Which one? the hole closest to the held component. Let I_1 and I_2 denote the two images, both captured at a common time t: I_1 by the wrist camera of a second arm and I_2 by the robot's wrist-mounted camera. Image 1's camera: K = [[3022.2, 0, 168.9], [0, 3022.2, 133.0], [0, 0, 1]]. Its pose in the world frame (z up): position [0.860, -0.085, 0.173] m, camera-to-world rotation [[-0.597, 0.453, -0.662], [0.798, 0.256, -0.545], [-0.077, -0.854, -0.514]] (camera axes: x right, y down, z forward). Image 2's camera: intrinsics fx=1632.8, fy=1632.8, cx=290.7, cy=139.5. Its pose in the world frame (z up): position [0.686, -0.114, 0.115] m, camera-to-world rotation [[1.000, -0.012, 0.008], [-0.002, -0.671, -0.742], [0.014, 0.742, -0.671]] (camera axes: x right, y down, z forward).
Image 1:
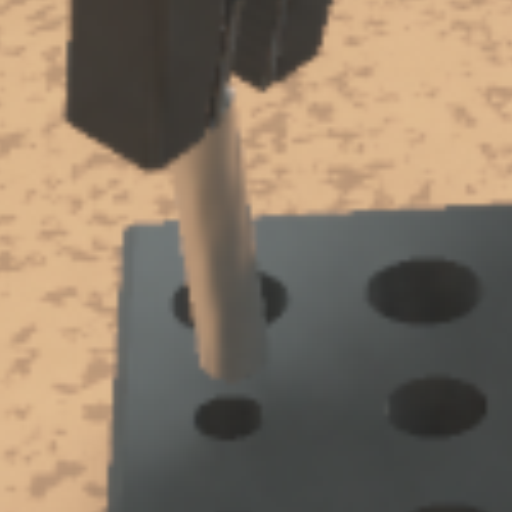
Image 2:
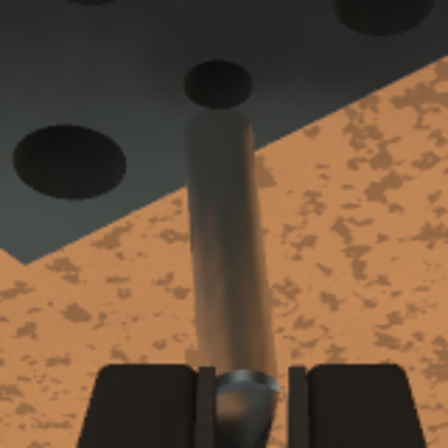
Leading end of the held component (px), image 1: [235, 362]
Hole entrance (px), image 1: [229, 417]
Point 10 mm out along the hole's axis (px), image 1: [222, 330]
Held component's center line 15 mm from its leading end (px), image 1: [216, 233]
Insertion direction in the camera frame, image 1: [0.08, 0.85, 0.51]
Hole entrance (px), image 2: [218, 85]
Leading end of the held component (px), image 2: [217, 128]
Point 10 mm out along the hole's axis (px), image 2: [216, 161]
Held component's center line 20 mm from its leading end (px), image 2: [231, 297]
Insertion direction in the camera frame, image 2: [-0.01, -0.74, 0.67]
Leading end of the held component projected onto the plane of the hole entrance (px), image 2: [218, 76]
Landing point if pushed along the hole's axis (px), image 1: [240, 422]
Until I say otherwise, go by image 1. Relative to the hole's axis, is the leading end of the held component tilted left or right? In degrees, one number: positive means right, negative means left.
3
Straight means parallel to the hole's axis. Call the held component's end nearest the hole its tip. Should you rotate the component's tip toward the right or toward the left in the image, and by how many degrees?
Toward the left, 3°
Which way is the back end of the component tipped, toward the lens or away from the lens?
Toward the lens
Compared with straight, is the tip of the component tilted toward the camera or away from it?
The tip is tilted 3° away from the camera.
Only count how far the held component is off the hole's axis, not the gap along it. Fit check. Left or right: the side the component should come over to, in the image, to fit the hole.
Left
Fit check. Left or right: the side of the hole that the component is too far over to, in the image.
Right
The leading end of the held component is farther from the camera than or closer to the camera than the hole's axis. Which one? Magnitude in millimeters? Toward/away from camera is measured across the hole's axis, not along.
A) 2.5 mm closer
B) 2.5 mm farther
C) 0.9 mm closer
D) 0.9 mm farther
C
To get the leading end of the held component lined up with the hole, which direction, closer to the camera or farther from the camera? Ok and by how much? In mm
0.9 mm farther
